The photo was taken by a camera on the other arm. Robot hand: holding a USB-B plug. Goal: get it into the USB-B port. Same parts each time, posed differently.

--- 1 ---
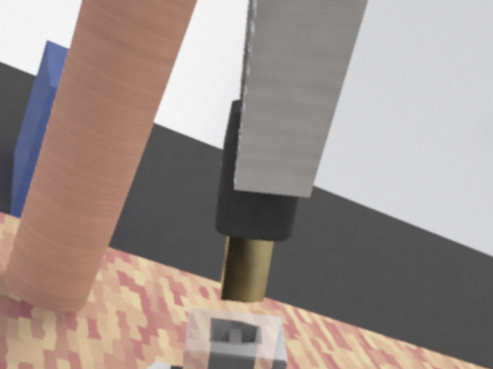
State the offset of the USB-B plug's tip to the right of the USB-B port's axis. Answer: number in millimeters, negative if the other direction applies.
0
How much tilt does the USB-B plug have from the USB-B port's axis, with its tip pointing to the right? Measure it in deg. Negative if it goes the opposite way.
0
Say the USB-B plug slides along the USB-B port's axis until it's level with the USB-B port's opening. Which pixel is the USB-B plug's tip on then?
(235, 332)

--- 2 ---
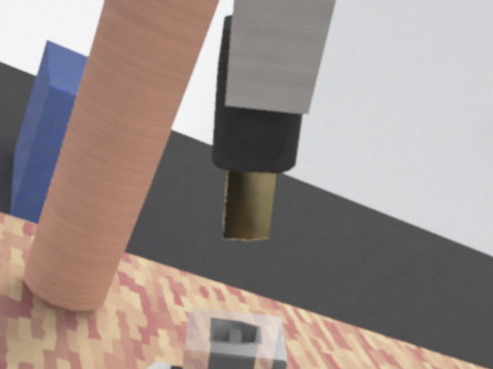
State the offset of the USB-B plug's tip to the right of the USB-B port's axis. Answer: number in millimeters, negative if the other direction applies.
-1
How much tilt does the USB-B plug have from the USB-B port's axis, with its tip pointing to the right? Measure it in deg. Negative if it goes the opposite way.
+3
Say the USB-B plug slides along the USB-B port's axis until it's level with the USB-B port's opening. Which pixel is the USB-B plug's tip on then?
(229, 334)

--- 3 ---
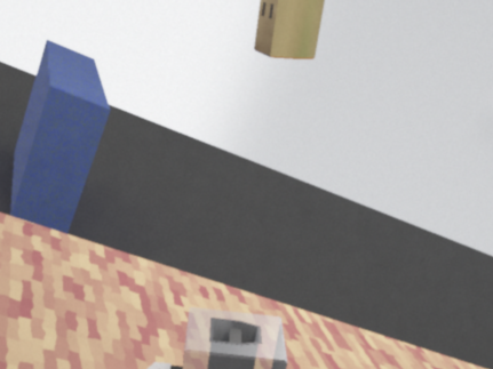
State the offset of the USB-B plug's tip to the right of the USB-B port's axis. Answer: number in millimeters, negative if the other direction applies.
+1
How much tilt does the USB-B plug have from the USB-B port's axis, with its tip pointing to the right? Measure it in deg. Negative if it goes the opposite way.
0
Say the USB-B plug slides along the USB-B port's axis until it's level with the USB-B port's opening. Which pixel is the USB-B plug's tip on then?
(242, 325)

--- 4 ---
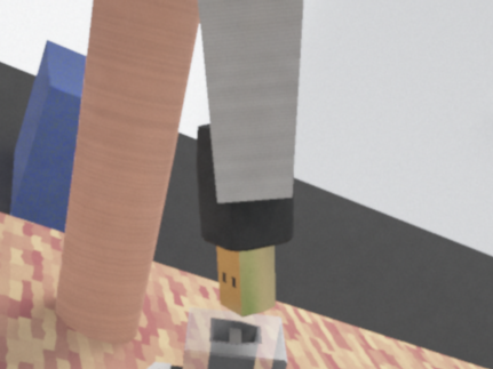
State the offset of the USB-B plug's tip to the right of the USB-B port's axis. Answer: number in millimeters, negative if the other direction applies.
+2
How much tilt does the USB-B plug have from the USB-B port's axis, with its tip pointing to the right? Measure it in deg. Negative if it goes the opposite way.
+11
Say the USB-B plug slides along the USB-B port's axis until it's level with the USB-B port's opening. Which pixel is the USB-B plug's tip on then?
(244, 333)

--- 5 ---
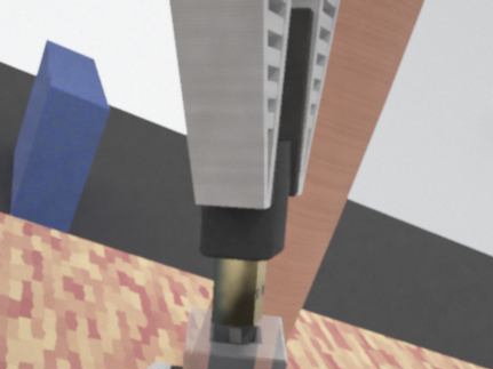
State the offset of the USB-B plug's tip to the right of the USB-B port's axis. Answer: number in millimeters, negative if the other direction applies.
0
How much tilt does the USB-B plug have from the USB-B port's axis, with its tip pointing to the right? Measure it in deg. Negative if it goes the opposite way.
+5
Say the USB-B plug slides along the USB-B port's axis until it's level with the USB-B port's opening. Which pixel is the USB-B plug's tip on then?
(236, 332)

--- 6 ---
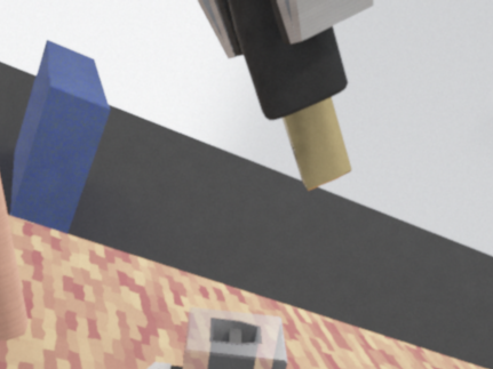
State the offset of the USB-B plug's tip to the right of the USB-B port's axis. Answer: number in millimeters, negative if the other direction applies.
+10
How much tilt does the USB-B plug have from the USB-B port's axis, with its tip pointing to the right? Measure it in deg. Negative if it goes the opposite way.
+28
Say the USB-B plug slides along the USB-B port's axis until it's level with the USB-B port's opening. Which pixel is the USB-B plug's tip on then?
(294, 335)

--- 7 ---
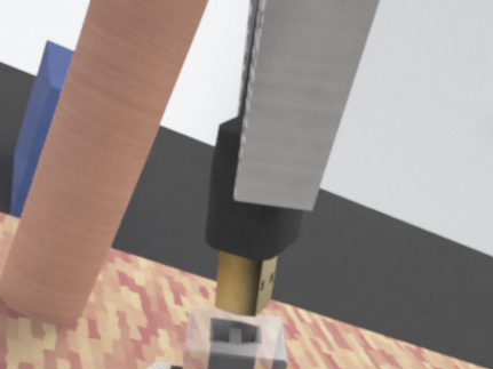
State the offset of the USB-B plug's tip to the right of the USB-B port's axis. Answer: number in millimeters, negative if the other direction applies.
+1
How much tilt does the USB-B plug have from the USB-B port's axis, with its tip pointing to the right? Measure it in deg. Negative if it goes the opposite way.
+1
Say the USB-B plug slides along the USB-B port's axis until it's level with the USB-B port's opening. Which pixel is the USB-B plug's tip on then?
(238, 335)

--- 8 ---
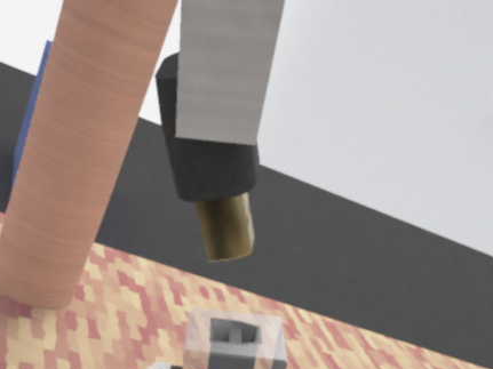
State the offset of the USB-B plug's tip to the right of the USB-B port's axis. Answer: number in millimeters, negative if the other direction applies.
-3
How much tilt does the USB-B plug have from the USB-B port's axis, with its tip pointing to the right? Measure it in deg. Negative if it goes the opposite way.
+16
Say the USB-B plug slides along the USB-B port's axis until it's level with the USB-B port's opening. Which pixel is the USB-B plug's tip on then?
(220, 329)
